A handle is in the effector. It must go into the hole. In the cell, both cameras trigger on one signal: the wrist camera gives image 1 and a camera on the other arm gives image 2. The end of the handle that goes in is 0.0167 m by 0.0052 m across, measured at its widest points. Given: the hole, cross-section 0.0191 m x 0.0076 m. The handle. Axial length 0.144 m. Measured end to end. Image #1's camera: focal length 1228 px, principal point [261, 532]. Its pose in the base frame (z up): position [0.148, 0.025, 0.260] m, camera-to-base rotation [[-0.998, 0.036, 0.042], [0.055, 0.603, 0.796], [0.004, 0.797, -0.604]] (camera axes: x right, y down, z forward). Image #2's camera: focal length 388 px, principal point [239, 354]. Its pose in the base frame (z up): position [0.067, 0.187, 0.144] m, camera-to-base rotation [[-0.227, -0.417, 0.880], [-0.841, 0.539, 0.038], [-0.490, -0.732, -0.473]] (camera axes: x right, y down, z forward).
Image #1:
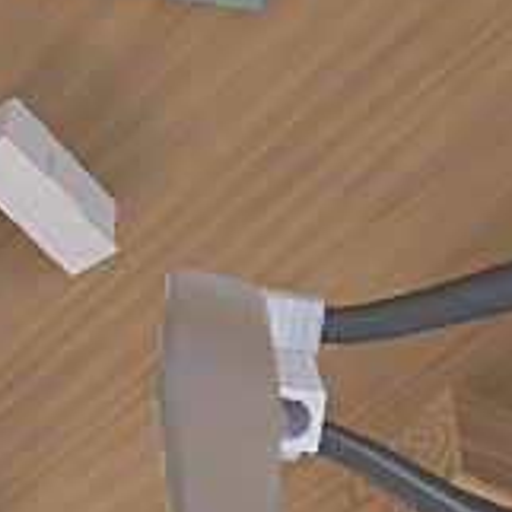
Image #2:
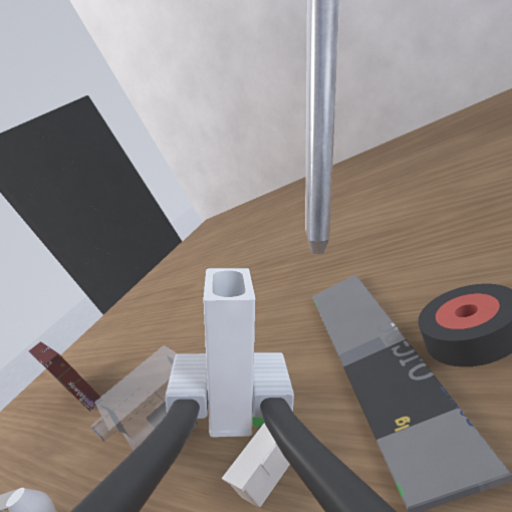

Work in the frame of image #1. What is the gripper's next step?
Tilt the handle's tail end 4° up in the image, pivoting on its leading end. Turn it 8° counterclockwise, as seen from its tail end. Shift the handle 7.0 mm right and 24.2 mm down in the image. Then push it straight in.
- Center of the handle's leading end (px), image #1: [216, 284]
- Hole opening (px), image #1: [258, 415]
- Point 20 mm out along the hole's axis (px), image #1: [263, 454]
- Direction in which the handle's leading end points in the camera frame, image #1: [-0.04, -0.46, 0.88]
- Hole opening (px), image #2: [228, 282]
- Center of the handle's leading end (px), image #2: [316, 248]
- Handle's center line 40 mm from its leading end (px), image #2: [320, 55]
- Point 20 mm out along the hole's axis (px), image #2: [227, 193]
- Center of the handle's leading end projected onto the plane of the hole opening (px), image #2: [314, 268]
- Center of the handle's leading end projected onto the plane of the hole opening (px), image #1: [215, 277]
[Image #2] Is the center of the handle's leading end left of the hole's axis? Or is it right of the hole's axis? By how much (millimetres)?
Right, 21.4 mm
